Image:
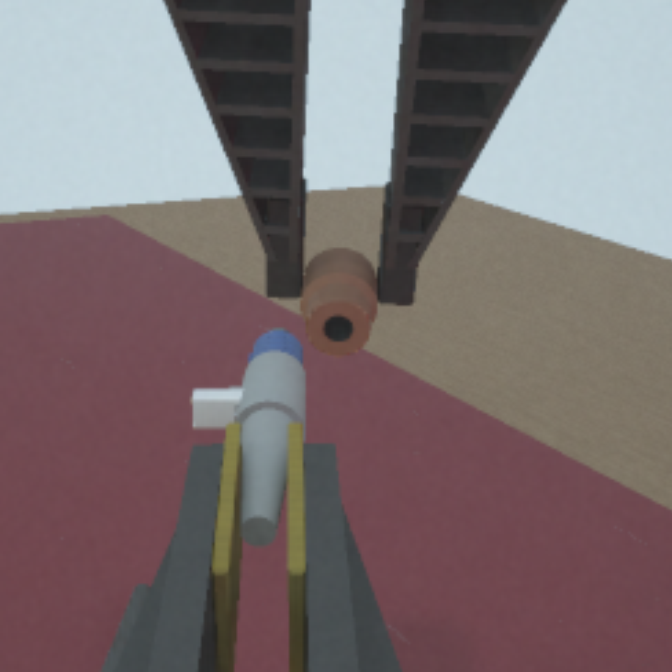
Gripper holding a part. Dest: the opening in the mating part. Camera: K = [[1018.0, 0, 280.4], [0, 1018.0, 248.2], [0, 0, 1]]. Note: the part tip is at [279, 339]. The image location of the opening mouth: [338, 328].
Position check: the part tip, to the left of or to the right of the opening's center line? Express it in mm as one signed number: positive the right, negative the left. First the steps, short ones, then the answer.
Tip at [279, 339], opening at [338, 328]
Gap along the axis ≈ 6.6 mm
Pushed straight in, it lands at [281, 323]
Its miss has a component of 56.7 px to the left
Scale that way ≈ 4.77 px/mm
Offset = 56.7 / 4.77 = 11.9 mm
So: -11.9
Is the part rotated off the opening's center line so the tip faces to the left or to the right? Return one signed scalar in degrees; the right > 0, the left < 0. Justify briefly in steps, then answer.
Tip at [279, 339]
50 mm back along its center line: [264, 474]
If it were straight, that would be at [258, 497]
The difference has a component of 5.0 px to the right
At about 6.29 px/mm, that's 5.0 / 6.29 = 0.8 mm
Its tail end leans asin(0.8 / 50) = 1° that way, so its tip points to the left
So: -1
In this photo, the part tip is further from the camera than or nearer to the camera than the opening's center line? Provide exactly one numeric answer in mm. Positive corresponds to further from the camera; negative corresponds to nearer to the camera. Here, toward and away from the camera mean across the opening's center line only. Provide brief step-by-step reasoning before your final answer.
Tip at [279, 339], opening at [338, 328]
Gap along the axis ≈ 6.6 mm
Pushed straight in, it lands at [281, 323]
Its miss has a component of 0.6 px nearer to the camera
Scale that way ≈ 4.16 px/mm
Offset = 0.6 / 4.16 = 0.1 mm
So: -0.1
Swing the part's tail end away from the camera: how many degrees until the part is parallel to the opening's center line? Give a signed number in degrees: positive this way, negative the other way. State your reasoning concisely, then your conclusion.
Tip at [279, 339]
50 mm back along its center line: [264, 474]
If it were straight, that would be at [258, 497]
The difference has a component of 22.2 px nearer to the camera
At about 5.05 px/mm, that's 22.2 / 5.05 = 4.4 mm
Its tail end leans asin(4.4 / 50) = 5° that way, so its tip points further from the camera
So: 5
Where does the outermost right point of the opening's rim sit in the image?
[353, 330]
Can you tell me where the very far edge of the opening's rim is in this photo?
[337, 341]
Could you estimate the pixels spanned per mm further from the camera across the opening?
4.2
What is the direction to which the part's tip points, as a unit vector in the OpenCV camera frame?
[0.05, -0.35, 0.94]
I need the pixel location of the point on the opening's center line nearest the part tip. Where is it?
[337, 344]
